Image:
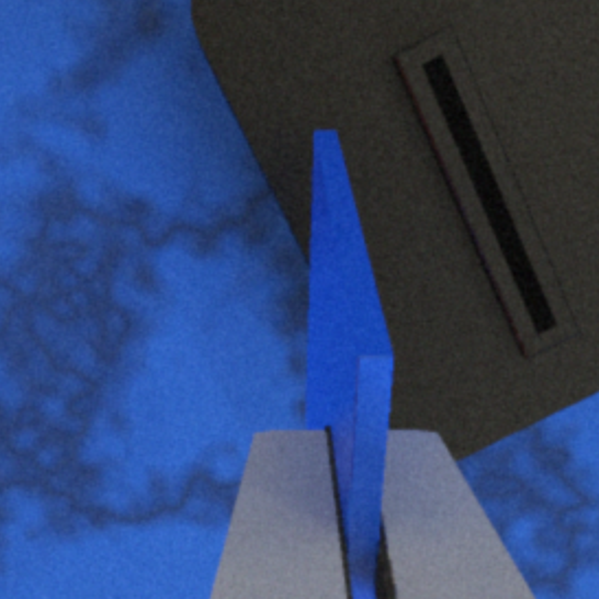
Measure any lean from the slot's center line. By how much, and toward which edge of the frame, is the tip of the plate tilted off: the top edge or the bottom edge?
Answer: 13° toward the top edge
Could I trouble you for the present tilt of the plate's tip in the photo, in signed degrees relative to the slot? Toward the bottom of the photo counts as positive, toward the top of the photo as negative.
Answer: -13°
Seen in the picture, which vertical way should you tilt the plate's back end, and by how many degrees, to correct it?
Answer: Up, 13°
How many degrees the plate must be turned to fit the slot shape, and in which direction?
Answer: 27° counterclockwise
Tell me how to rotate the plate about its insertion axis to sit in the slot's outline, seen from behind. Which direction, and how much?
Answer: Counterclockwise, 27 degrees
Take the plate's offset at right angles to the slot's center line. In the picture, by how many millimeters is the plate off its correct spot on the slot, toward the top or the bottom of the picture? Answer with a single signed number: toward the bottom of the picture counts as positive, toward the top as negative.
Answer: +11 mm
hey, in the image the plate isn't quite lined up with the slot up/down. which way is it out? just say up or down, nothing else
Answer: down
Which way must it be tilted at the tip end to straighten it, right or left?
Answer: left
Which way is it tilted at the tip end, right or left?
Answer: right
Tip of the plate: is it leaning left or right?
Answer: Right.
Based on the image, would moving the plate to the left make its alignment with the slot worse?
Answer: Yes
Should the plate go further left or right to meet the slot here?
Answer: right
